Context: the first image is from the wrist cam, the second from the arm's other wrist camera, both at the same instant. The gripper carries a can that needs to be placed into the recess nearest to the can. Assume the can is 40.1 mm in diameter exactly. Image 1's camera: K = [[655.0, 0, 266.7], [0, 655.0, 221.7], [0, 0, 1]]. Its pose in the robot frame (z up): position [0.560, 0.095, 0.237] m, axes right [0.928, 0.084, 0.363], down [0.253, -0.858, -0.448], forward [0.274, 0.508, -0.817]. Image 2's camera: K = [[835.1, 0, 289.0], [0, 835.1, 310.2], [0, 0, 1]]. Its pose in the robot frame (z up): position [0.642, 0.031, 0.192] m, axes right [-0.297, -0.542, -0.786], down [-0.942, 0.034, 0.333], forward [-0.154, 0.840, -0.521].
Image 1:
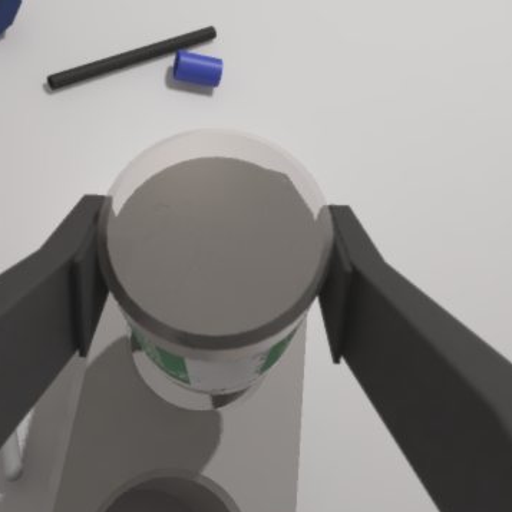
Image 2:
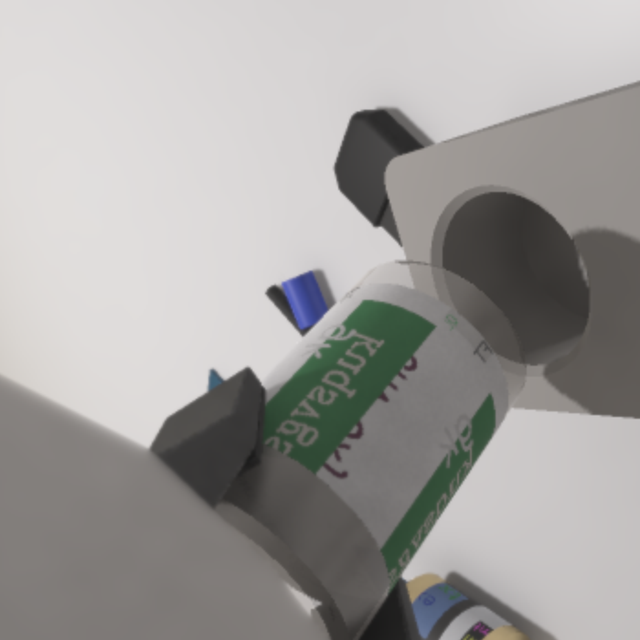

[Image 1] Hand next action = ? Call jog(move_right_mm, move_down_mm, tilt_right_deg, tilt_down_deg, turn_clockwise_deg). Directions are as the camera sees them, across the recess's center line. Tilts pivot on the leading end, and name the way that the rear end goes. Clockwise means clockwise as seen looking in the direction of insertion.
jog(3.6, -2.8, 17, -8, 0)
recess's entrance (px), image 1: [201, 338]
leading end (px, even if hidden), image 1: [215, 317]
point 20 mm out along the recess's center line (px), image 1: [221, 316]
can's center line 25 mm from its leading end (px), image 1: [215, 293]
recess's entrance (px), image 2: [504, 283]
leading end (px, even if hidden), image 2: [438, 337]
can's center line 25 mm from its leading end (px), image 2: [376, 414]
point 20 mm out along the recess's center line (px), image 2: [443, 312]
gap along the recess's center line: 26.0 mm
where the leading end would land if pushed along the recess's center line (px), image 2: [518, 296]
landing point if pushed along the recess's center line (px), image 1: [189, 346]

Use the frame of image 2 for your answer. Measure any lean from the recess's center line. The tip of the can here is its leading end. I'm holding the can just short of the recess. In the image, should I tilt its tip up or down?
Down

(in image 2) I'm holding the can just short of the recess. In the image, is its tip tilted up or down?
Up
